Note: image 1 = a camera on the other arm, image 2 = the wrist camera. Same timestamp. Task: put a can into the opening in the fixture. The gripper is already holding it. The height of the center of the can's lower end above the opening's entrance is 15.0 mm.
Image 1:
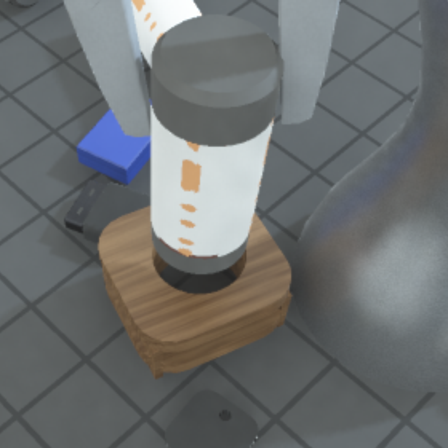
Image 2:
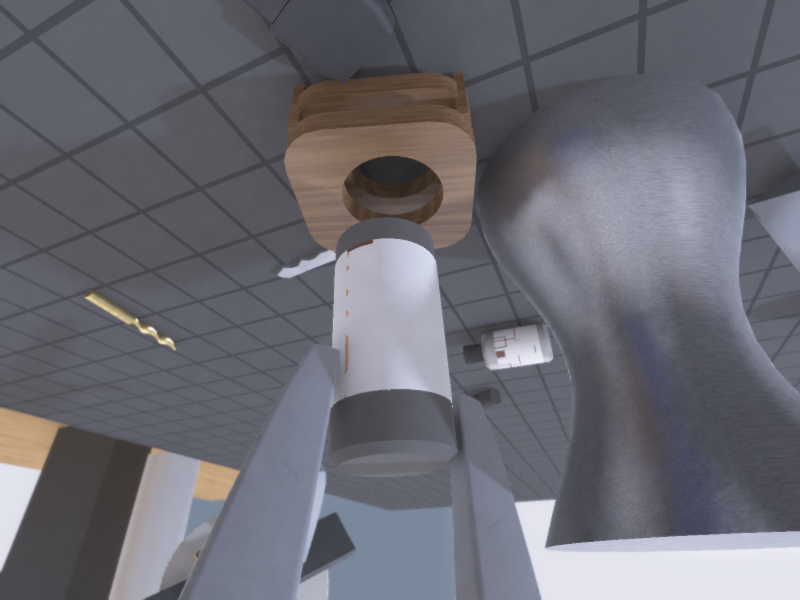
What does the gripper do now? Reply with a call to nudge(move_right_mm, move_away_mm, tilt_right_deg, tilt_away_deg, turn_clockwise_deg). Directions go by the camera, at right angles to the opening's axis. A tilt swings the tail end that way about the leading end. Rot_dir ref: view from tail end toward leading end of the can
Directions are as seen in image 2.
nudge(2.3, -4.9, -2, 0, 0)
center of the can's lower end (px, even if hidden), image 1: (199, 238)
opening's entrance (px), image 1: (199, 254)
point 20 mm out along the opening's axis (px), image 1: (201, 213)
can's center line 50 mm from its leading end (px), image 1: (213, 99)
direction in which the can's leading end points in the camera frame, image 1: [-0.03, 0.44, 0.90]
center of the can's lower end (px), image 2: (385, 245)
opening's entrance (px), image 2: (392, 196)
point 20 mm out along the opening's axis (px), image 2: (392, 248)
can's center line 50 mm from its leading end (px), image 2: (391, 412)
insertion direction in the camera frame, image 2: [-0.01, -0.85, 0.53]
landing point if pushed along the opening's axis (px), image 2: (385, 208)
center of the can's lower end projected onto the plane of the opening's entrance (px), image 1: (198, 268)
